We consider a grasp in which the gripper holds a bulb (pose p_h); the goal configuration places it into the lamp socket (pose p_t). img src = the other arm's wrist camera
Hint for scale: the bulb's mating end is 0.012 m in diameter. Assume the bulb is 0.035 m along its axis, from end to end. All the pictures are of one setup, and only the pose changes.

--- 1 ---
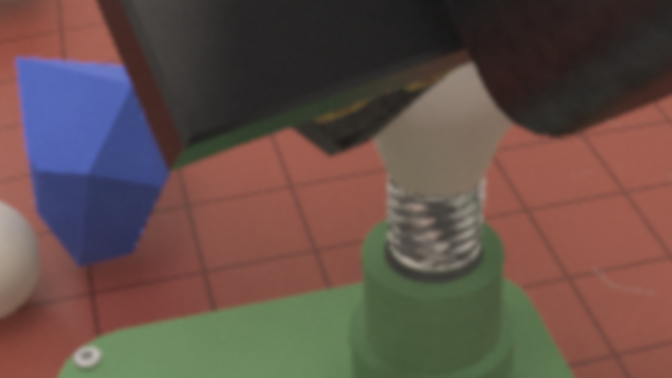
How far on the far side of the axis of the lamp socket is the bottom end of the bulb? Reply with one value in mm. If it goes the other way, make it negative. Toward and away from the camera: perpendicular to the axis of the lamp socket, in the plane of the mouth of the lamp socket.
0.1
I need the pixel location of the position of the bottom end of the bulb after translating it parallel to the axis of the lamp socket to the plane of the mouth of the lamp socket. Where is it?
(435,250)
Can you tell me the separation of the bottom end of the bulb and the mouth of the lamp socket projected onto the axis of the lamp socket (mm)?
1.0 mm

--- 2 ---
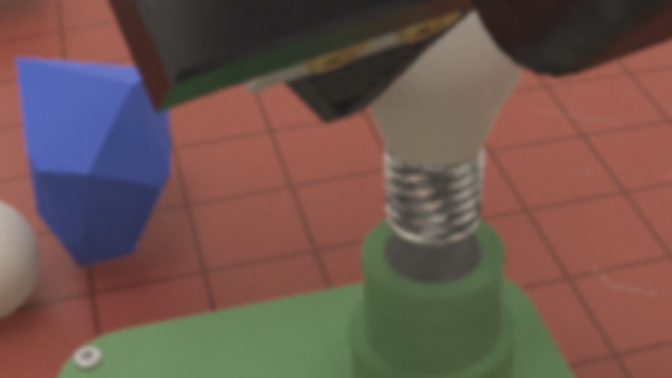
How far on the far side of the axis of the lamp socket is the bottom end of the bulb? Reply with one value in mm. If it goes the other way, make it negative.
0.0
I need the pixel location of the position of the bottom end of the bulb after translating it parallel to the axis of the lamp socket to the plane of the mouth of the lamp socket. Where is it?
(433,251)
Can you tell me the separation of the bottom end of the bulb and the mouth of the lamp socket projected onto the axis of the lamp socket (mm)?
5.4 mm

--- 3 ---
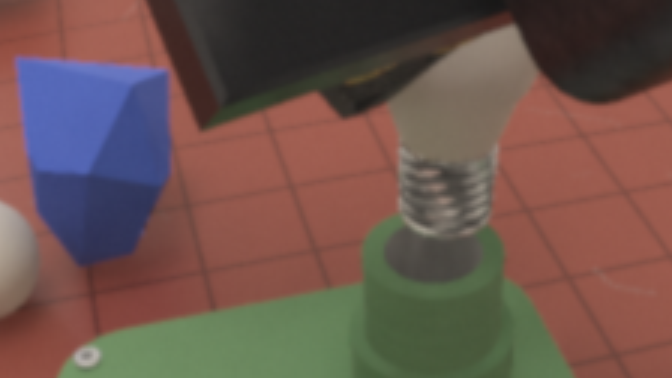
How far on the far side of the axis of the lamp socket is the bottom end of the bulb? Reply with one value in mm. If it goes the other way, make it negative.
1.3
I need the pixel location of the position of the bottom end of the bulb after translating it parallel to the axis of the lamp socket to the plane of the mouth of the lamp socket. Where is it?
(444,244)
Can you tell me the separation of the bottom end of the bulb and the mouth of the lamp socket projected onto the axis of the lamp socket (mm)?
5.5 mm

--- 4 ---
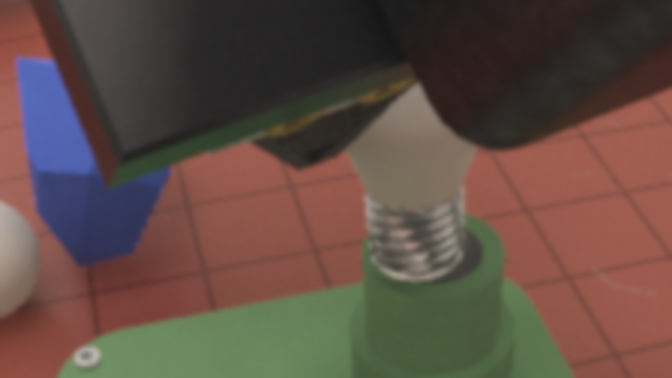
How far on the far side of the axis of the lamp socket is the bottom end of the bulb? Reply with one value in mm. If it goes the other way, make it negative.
-1.3
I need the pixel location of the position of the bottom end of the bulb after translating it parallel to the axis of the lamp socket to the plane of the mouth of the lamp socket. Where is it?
(416,257)
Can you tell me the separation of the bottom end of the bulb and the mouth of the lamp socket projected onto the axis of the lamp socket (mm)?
0.9 mm

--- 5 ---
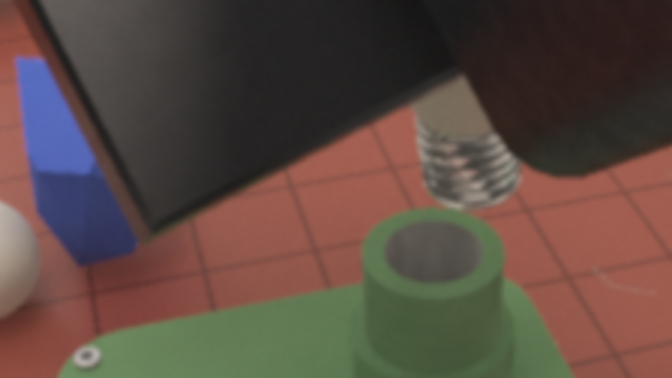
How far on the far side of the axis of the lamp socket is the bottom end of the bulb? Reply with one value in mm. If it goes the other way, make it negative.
-2.5
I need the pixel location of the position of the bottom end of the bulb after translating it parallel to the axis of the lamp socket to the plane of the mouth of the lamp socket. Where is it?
(469,264)
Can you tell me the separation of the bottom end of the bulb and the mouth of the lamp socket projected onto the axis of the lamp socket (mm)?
13.3 mm
